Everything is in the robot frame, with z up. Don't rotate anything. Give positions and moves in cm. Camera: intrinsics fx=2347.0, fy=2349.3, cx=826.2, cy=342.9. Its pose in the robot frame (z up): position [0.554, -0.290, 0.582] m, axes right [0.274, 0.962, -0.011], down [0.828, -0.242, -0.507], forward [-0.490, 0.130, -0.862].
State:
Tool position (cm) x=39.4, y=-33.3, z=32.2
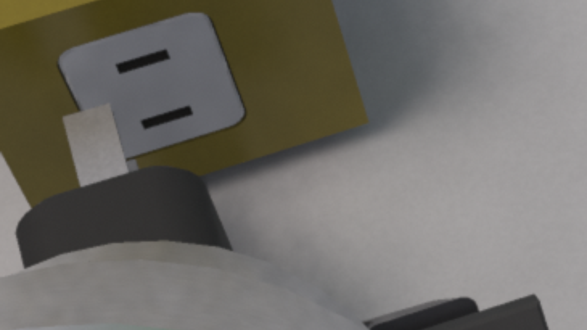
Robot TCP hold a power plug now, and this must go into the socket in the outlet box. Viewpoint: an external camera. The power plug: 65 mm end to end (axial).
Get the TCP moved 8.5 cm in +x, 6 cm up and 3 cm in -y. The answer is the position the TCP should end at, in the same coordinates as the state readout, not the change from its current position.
x=47.9, y=-36.3, z=38.2
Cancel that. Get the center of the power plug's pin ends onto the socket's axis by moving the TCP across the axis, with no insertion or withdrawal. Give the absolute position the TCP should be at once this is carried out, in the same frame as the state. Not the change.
x=39.3, y=-32.4, z=32.3
